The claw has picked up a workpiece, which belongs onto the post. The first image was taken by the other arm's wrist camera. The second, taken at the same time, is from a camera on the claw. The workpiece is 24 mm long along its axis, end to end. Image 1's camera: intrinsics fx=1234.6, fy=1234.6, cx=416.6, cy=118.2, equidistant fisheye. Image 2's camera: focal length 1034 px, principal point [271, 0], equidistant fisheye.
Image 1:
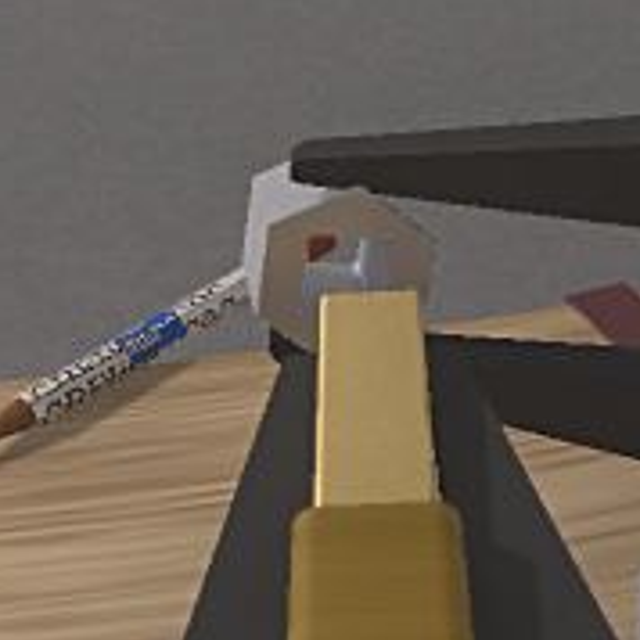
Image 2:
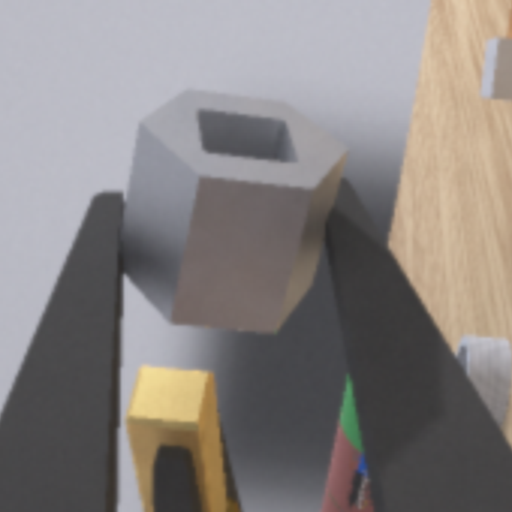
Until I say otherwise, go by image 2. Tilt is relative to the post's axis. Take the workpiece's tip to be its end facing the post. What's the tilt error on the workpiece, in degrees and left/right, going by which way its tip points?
14° left
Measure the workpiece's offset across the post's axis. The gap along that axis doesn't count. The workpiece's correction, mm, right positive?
-8.9 mm
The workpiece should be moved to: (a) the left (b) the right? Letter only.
a
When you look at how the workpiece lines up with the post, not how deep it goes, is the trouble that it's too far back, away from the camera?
Yes
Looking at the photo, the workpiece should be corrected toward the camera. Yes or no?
Yes
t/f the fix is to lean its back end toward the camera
true
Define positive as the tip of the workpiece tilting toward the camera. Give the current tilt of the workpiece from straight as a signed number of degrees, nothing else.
7
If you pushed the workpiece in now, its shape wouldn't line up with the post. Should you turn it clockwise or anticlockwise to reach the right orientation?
Turn it clockwise.
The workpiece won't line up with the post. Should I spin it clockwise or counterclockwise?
Spin it 13° clockwise.
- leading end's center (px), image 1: [346, 278]
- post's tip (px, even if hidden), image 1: [373, 327]
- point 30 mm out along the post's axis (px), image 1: [370, 207]
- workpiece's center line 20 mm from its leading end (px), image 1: [326, 234]
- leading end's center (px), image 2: [214, 277]
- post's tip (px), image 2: [169, 394]
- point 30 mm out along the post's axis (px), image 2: [150, 257]
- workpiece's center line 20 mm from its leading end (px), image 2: [240, 160]
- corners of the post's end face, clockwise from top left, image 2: [143, 366], [207, 372], [197, 422], [129, 415]
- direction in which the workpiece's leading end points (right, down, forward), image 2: [-0.20, 0.93, 0.32]
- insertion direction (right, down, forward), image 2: [0.03, 0.88, 0.47]
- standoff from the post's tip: 23.2 mm
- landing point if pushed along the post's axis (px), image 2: [223, 379]
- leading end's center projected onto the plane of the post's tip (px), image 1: [345, 377]
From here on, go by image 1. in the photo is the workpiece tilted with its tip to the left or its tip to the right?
right
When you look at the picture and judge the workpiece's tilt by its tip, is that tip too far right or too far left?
The tip is too far right.
